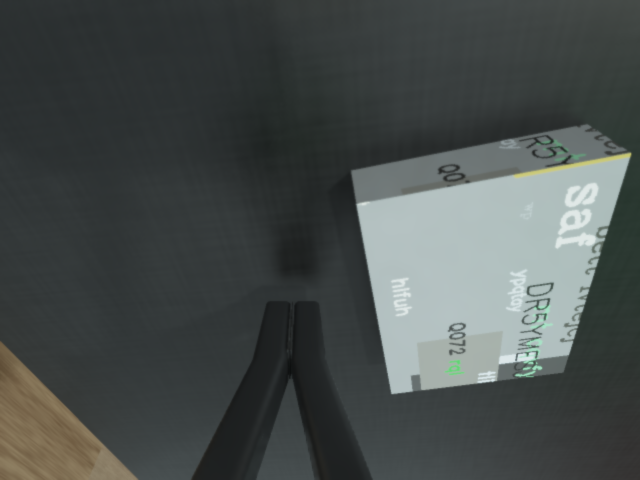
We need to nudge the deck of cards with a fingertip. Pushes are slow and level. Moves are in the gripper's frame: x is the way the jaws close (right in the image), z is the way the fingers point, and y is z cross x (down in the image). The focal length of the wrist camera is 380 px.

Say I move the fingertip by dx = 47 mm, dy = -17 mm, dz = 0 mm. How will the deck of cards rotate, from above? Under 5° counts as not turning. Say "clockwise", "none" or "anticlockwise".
clockwise

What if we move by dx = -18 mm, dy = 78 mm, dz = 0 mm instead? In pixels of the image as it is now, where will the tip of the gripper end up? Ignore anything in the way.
(260, 423)

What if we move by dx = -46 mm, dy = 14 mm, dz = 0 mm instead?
(172, 340)
